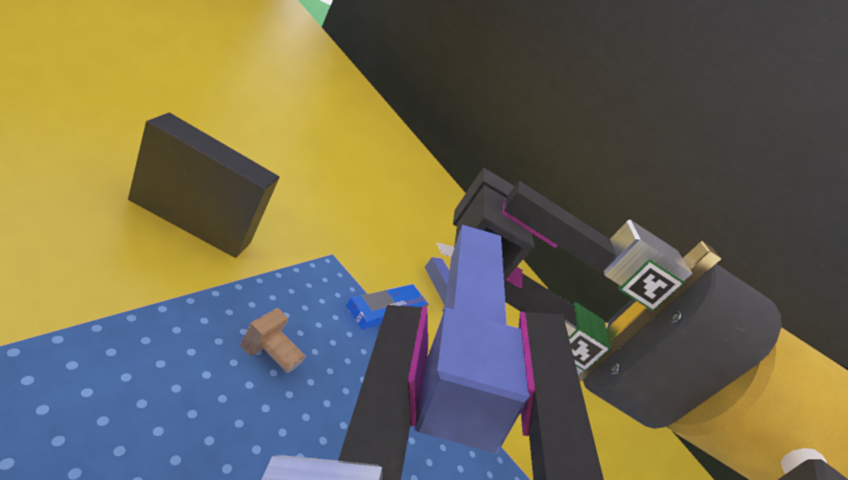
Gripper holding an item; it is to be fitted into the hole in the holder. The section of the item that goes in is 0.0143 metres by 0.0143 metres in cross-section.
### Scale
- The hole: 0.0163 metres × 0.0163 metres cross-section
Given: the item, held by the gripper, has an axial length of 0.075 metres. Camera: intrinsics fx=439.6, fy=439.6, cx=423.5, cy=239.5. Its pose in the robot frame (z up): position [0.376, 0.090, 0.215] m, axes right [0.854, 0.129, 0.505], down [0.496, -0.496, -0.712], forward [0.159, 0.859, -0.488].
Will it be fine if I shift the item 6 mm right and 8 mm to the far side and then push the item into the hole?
Not yet. Twist the item 15 degrees clockwise, as seen from its tail end. Then make that move, and push it straight in.
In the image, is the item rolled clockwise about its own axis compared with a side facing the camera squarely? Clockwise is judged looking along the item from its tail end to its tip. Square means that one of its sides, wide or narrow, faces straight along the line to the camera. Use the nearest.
yes
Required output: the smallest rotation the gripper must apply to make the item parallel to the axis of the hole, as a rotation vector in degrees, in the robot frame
[0, 0, 0]
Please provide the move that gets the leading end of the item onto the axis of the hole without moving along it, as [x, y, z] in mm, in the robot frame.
[9.9, -0.1, -3.1]
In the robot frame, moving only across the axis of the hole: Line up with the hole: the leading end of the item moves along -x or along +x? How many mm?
+x, 10 mm
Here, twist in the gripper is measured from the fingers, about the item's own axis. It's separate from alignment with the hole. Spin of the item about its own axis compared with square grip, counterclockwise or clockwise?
clockwise
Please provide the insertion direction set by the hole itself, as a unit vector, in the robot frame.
[0.00, 1.00, -0.02]
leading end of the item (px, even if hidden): [475, 246]
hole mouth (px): [492, 253]
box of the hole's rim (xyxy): [463, 228, 522, 278]
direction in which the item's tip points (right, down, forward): [0.12, -0.48, 0.87]
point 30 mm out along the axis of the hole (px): [493, 300]
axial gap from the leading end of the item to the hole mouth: 8 mm
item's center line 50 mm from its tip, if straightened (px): [471, 339]
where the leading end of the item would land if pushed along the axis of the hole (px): [475, 235]
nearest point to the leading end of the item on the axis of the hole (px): [492, 265]
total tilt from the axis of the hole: 0 degrees
